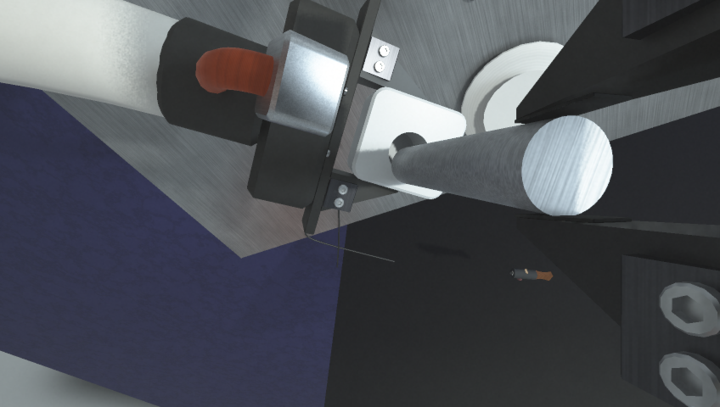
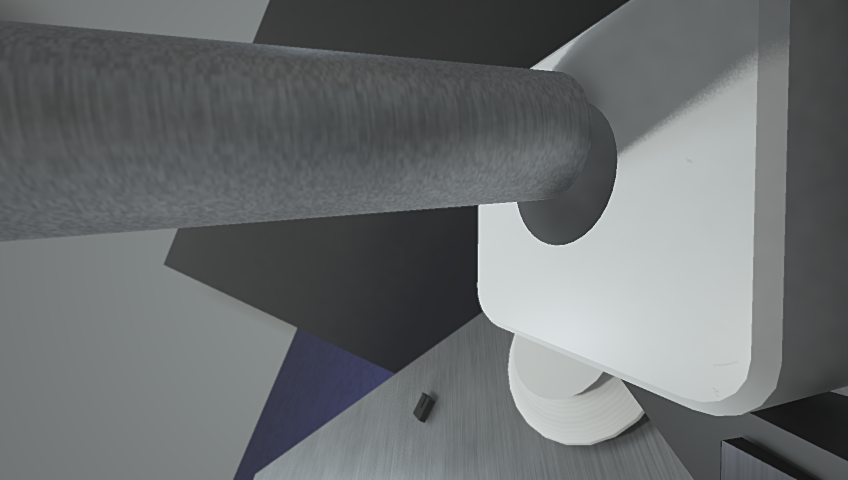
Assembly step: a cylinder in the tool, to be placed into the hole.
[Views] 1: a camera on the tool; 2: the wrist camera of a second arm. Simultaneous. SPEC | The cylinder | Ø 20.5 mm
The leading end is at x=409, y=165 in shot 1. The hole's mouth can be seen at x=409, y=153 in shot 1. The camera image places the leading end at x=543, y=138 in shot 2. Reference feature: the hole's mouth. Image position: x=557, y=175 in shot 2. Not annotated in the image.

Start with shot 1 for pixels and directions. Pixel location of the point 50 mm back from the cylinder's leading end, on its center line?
x=445, y=166
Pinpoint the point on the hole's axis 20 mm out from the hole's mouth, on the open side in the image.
x=420, y=156
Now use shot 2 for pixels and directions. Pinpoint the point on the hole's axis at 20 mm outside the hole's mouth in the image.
x=446, y=165
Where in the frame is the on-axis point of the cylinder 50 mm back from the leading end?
x=200, y=137
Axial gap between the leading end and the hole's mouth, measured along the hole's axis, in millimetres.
1 mm
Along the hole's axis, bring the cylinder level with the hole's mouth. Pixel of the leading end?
x=549, y=139
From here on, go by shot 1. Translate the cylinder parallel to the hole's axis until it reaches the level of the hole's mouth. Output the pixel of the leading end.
x=408, y=165
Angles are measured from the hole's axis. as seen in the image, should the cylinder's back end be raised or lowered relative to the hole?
it should be lowered.
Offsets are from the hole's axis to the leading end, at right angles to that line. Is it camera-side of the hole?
No.
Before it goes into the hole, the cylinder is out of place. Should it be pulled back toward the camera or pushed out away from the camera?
Pulled back
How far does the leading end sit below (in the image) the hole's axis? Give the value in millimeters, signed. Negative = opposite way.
6
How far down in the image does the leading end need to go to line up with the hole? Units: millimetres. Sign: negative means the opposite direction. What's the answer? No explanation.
-6
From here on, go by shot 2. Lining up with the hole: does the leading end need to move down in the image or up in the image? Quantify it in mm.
down, 6 mm
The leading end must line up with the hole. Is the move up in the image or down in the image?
down
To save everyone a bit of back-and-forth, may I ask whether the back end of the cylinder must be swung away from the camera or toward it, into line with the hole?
Away
